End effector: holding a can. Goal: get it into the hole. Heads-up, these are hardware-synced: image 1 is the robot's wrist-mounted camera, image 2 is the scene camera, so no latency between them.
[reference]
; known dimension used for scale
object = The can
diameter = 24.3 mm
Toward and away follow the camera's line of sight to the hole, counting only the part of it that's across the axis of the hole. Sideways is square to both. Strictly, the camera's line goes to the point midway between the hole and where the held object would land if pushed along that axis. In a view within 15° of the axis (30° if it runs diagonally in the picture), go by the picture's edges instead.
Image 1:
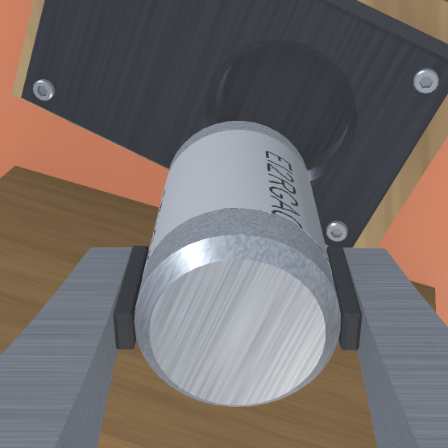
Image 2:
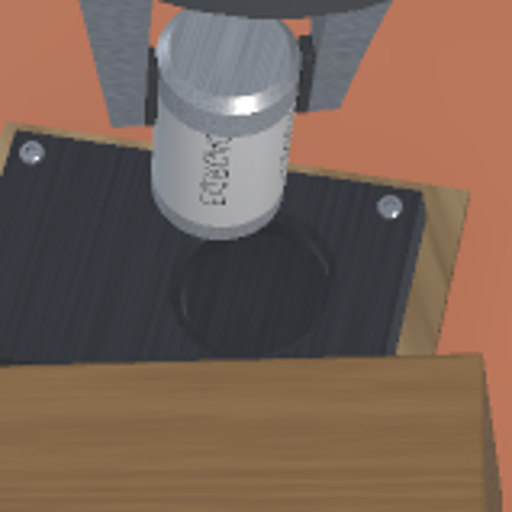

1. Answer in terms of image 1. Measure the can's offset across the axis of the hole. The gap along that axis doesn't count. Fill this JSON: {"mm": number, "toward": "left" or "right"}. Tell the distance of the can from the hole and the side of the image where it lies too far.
{"mm": 1, "toward": "left"}

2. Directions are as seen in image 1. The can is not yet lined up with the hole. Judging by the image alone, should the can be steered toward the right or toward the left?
Toward the right

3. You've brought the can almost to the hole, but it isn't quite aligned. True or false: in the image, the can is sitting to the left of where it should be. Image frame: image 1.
True

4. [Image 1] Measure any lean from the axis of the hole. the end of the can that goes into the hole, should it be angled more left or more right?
right

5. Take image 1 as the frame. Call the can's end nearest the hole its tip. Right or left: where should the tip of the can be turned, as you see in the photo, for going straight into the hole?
right

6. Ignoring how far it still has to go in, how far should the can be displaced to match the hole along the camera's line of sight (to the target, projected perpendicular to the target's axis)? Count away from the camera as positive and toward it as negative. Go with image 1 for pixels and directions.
+2 mm

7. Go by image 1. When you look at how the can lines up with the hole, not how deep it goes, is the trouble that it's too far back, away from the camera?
No

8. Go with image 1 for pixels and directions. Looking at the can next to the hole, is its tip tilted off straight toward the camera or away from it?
Its tip is tilted off away from the camera.

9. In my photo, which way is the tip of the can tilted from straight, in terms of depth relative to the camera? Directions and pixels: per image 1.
Away from the camera
